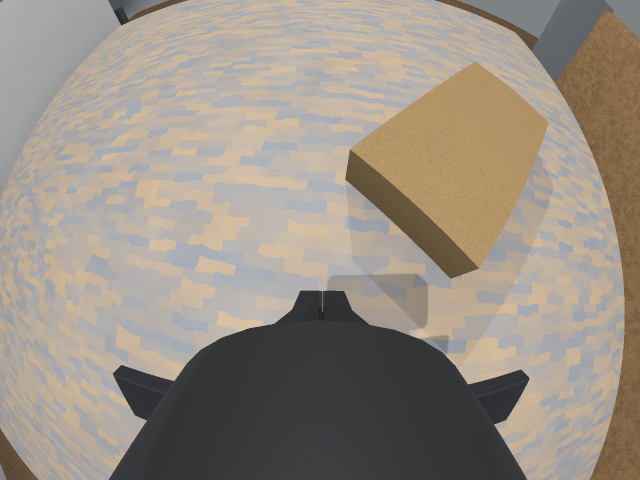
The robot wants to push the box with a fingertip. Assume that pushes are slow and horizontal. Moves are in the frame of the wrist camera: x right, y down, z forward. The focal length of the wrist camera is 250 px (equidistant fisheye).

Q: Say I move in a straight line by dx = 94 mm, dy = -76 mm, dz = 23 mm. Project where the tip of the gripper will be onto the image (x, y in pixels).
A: [455, 181]

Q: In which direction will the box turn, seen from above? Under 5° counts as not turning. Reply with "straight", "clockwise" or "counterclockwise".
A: straight
